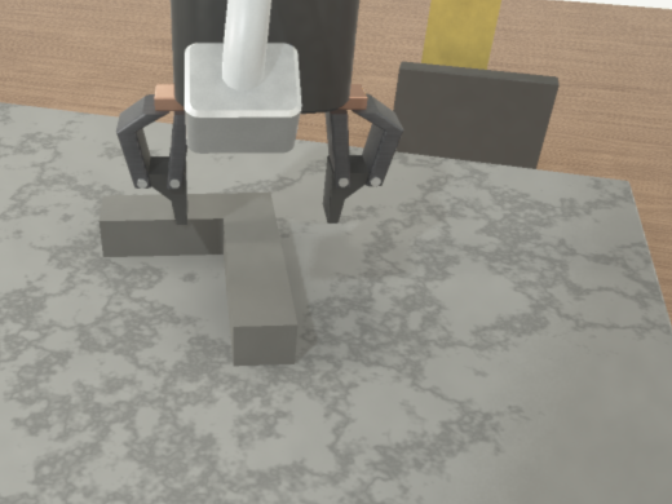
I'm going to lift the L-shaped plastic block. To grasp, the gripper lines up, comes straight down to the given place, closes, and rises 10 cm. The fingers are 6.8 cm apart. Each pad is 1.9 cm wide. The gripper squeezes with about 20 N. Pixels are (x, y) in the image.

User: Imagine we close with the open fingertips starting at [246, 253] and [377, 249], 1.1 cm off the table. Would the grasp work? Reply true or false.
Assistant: false
